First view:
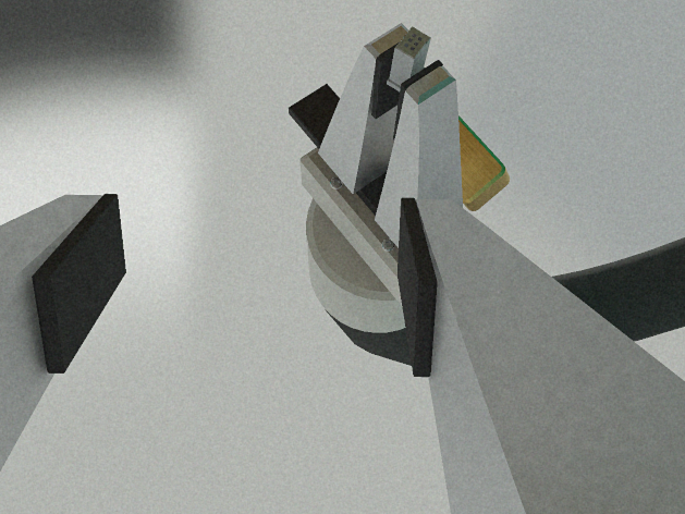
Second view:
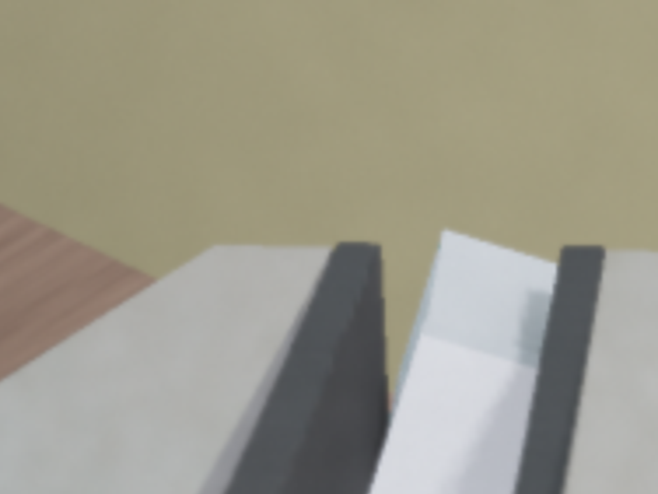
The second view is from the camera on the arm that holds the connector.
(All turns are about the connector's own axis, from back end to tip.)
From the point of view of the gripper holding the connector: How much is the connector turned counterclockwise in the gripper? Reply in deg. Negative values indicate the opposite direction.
-18
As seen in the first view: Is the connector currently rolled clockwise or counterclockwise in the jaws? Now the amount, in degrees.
Counterclockwise, 18°
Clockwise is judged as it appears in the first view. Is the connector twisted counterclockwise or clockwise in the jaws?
Counterclockwise
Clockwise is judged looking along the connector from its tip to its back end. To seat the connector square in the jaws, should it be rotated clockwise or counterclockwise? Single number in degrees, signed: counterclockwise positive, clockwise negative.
-18
